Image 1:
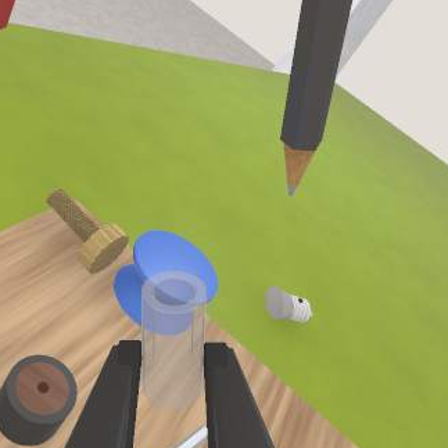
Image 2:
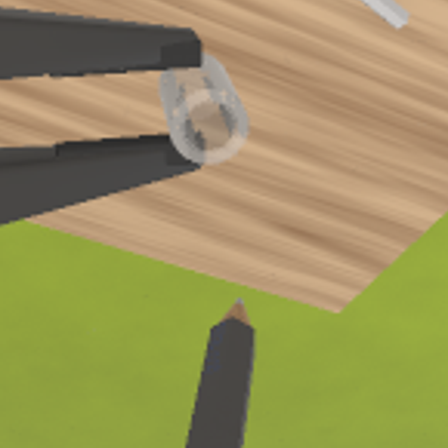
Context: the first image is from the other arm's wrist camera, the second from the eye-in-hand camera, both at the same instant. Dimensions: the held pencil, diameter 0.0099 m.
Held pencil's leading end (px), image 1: [290, 195]
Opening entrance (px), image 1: [174, 289]
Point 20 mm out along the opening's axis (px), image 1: [175, 227]
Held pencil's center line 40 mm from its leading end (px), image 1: [318, 49]
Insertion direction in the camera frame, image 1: [-0.02, 0.92, 0.40]
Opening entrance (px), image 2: [209, 127]
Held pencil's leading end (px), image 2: [239, 300]
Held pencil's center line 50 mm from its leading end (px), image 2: [217, 433]
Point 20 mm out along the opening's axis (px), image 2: [220, 156]
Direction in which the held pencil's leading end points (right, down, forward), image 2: [0.14, -0.32, 0.94]
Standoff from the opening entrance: 29 mm
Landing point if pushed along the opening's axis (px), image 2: [222, 244]
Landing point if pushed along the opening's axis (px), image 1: [278, 287]

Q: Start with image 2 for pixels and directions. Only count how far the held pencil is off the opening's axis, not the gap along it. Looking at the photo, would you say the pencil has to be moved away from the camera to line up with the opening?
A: No

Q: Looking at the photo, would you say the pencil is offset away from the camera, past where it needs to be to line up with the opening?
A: Yes

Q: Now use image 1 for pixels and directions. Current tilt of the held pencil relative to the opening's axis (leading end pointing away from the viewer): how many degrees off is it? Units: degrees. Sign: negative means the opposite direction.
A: 12.3

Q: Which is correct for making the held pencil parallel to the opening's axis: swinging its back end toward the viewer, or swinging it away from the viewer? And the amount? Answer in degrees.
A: Away, 12.3°
